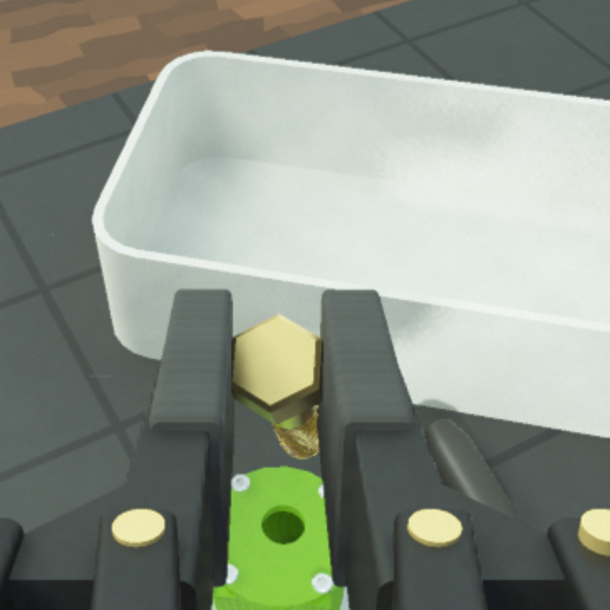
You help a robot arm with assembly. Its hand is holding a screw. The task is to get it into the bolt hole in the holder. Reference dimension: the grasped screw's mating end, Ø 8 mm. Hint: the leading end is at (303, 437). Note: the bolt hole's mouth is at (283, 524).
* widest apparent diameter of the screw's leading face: 44 px
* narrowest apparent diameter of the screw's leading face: 42 px
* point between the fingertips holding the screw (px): (276, 363)
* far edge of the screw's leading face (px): (303, 416)
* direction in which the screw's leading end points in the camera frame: [0.15, 0.34, 0.93]
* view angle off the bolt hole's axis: 28.2°
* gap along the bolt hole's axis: 37.3 mm
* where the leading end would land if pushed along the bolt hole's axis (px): (296, 538)
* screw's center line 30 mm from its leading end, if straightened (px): (310, 324)
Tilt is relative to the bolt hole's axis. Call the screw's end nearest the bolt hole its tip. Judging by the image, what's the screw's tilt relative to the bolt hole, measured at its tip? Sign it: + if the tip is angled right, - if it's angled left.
7.3°
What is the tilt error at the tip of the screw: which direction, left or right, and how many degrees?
Right, 7.3°
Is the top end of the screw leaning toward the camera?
Yes
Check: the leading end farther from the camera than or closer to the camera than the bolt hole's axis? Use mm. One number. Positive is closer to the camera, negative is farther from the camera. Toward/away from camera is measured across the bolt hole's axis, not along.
3.0
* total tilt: 19.3°
